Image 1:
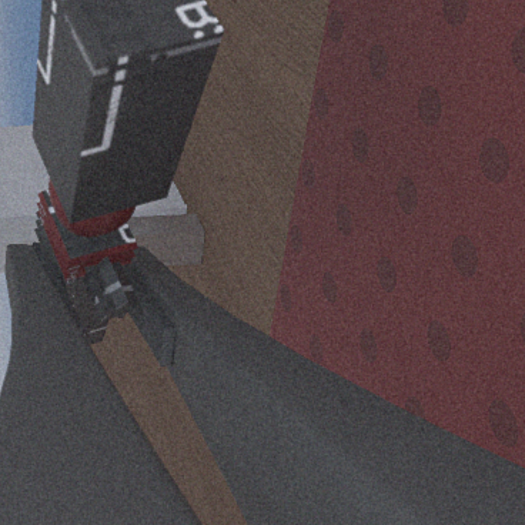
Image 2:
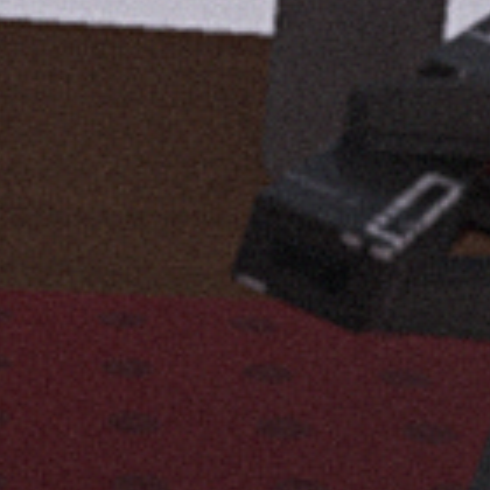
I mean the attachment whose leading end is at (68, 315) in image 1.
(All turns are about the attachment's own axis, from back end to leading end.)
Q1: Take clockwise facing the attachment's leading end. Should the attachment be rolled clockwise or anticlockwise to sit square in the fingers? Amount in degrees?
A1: 14° anticlockwise
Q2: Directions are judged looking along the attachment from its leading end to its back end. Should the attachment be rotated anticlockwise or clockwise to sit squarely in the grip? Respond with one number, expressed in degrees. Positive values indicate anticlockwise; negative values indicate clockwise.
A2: 14
